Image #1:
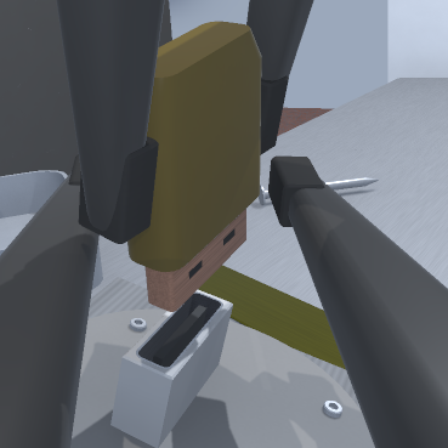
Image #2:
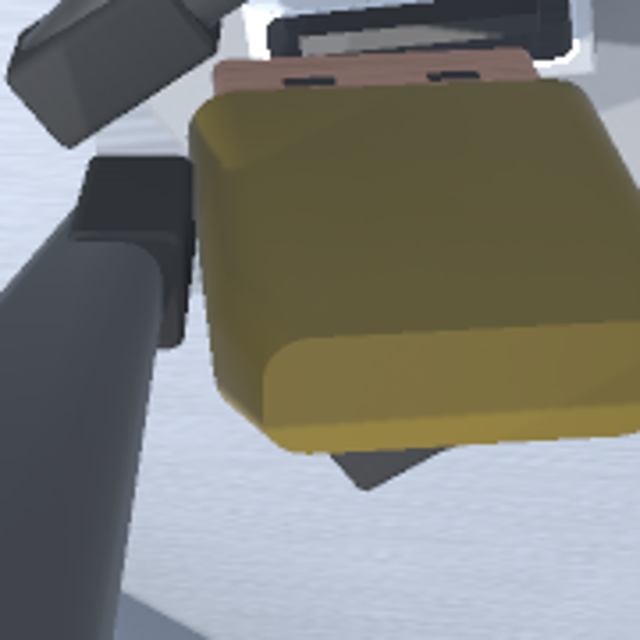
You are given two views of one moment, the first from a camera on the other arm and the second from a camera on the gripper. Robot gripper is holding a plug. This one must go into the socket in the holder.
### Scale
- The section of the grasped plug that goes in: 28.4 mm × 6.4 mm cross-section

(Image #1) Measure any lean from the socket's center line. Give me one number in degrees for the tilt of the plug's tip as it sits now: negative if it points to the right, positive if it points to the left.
-12°

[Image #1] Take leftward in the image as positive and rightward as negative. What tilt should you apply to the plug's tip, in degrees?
12°

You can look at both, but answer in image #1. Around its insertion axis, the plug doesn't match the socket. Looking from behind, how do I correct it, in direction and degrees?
Counter-clockwise by 9°

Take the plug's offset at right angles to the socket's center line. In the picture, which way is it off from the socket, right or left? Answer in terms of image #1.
right

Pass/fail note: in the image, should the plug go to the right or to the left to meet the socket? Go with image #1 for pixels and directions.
To the left

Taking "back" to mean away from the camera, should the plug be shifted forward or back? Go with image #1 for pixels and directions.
forward

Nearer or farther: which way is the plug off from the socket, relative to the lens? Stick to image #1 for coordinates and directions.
Farther

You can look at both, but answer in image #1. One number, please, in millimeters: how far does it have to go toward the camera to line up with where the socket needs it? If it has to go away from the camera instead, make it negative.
+3.1 mm

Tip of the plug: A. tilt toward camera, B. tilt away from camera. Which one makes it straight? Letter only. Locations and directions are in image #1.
A

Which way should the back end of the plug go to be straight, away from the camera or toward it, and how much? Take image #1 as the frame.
Away from the camera, 10 degrees.
